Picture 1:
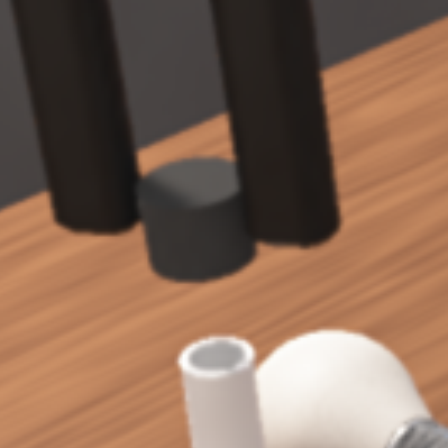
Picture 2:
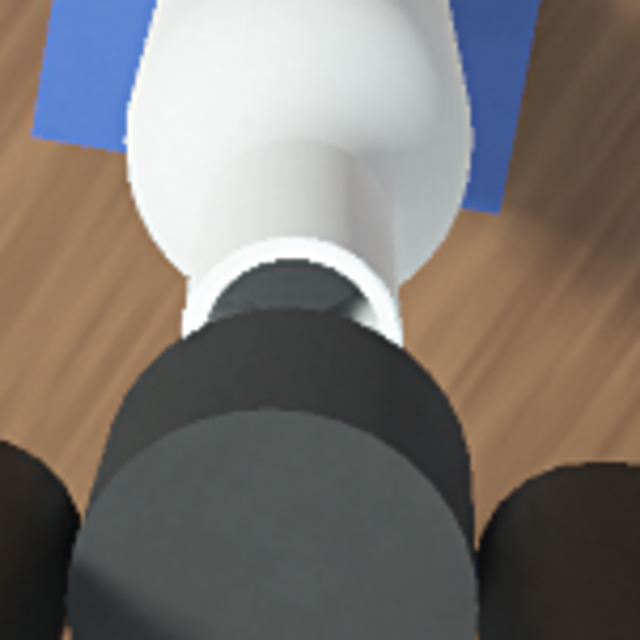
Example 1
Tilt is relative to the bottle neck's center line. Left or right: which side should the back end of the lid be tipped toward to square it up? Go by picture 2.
Right
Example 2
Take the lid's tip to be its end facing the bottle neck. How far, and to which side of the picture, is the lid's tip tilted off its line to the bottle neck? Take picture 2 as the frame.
2.0° to the right
